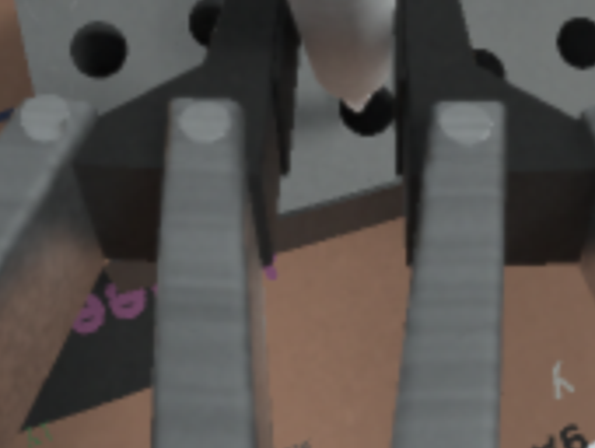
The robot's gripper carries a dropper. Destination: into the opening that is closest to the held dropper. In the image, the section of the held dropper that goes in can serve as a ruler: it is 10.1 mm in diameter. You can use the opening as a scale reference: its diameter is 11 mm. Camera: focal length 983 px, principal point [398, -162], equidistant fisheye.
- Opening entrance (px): [367, 108]
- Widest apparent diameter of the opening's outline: 57 px
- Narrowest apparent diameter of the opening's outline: 56 px
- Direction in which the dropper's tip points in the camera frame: [-0.02, 0.41, 0.91]
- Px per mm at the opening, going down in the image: 5.2
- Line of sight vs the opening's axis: 12.2 degrees
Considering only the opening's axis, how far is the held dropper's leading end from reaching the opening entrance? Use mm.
Unclear from nearly end-on: about 0 to 12 mm. A look from the side would settle it.
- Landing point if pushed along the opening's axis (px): [356, 107]
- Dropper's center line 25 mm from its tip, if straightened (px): [382, 87]
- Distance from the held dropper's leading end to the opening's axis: 2.1 mm
